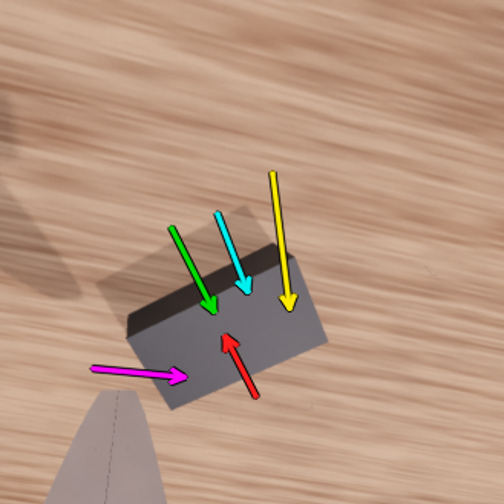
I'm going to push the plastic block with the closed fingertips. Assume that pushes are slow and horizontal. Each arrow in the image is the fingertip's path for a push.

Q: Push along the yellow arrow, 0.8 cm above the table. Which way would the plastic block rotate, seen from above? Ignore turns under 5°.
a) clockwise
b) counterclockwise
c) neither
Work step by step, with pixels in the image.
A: The push goes from [272, 173] to [289, 308].
In the image, it goes mostly down.
The center of mass is at [221, 327]. Projected to the push's height, it's at [219, 322].
The push's line passes right of the center of mass.
Pushing down, right of the center of mass, turns it clockwise.
Answer: a
